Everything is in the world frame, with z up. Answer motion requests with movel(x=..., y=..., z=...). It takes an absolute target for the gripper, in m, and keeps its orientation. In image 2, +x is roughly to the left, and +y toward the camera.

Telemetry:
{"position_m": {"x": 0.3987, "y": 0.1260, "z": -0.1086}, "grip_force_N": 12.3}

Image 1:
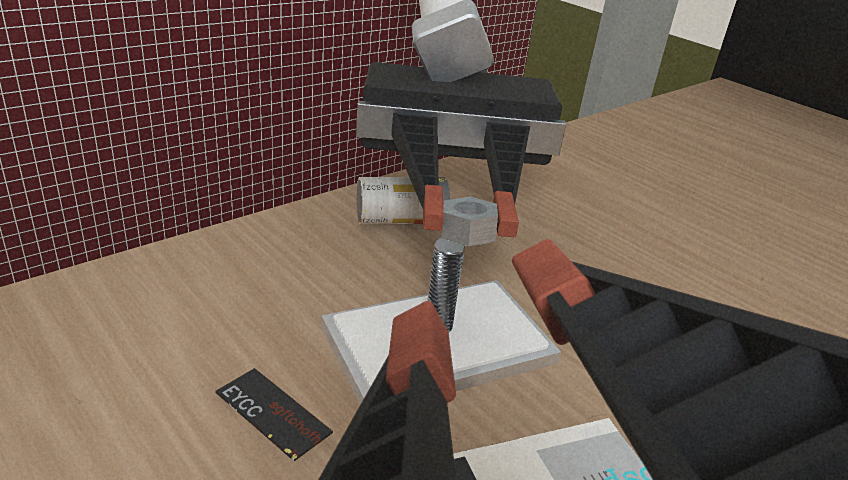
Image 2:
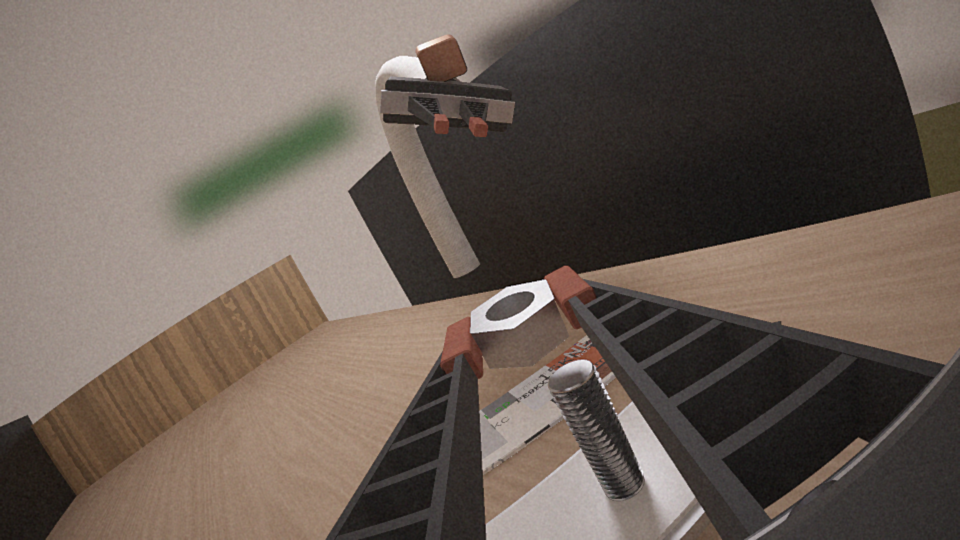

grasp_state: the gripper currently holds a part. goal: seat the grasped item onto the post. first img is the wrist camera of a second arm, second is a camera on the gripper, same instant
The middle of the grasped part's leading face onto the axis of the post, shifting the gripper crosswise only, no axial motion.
movel(x=0.3908, y=0.1340, z=-0.1086)

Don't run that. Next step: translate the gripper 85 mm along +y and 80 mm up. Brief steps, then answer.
Now at {"x": 0.3987, "y": 0.1260, "z": -0.1086}
Move by {"x": 0.0000, "y": 0.0850, "z": 0.0800}
x: 0.3987 + 0.0000 = 0.3987
y: 0.1260 + 0.0850 = 0.2110
z: -0.1086 + 0.0800 = -0.0286
=> movel(x=0.3987, y=0.2110, z=-0.0286)
